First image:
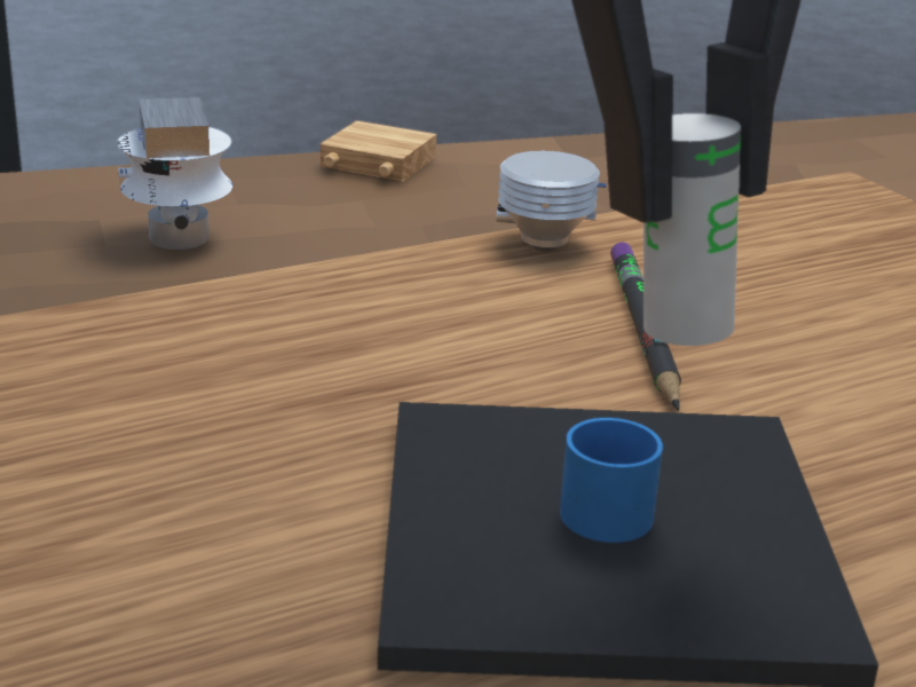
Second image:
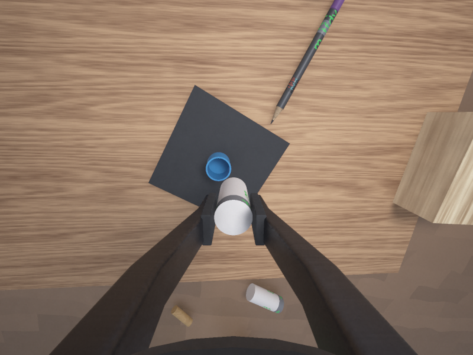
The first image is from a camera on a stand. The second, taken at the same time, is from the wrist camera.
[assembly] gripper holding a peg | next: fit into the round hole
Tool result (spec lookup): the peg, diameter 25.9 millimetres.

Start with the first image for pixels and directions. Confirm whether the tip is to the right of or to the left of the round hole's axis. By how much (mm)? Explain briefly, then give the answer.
Tip at (688, 326), round hole at (614, 441)
Gap along the axis ≈ 40.2 mm
Pushed straight in, it lands at (673, 446)
Its miss has a component of 59.1 px to the right
Scale that way ≈ 3.35 px/mm
Offset = 59.1 / 3.35 = 17.6 mm
=> right, 17.6 mm
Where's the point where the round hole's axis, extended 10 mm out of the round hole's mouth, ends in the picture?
(617, 412)
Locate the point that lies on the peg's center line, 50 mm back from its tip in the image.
(691, 160)
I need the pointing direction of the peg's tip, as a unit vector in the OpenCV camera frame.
[0.05, 0.91, 0.42]
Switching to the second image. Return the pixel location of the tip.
(233, 190)
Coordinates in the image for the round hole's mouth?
(218, 169)
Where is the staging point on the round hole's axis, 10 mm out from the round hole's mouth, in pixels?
(218, 171)
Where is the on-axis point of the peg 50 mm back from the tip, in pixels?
(233, 212)
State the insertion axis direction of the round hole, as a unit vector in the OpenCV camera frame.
[-0.07, -0.32, 0.95]
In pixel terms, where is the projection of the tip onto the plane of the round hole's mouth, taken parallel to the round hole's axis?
(231, 177)
